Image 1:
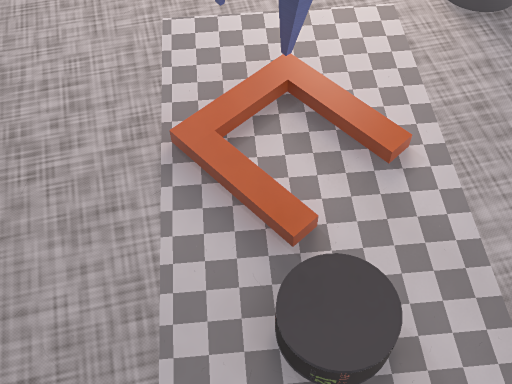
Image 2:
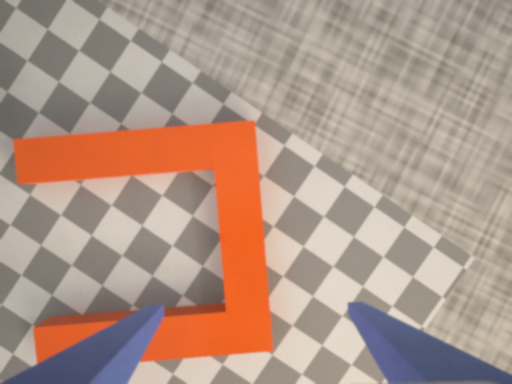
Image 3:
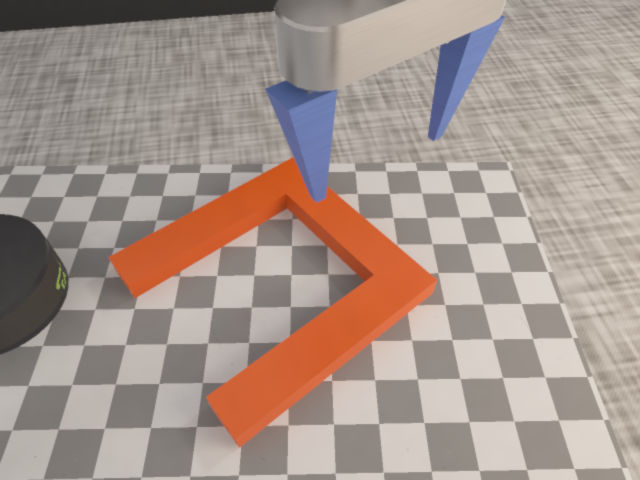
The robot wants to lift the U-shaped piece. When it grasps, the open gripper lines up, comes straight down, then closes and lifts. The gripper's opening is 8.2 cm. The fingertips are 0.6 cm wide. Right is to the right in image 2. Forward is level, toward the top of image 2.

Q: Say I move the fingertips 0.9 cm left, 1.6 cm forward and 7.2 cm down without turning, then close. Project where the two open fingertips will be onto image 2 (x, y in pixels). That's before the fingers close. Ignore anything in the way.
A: (180, 243) and (303, 241)

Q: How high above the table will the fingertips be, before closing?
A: 0.7 cm

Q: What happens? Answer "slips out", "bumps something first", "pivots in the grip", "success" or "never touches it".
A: success

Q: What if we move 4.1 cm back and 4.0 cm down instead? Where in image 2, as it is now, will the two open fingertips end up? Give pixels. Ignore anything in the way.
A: (184, 353) and (326, 350)

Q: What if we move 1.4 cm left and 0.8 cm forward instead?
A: (131, 292) and (315, 289)

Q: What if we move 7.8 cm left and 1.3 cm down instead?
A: (10, 299) and (179, 297)

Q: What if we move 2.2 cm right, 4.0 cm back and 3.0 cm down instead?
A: (220, 360) and (370, 358)

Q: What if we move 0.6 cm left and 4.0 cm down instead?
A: (173, 281) and (316, 279)

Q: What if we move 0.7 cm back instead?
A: (164, 326) and (347, 323)

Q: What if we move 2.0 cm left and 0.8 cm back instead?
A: (119, 327) and (303, 324)
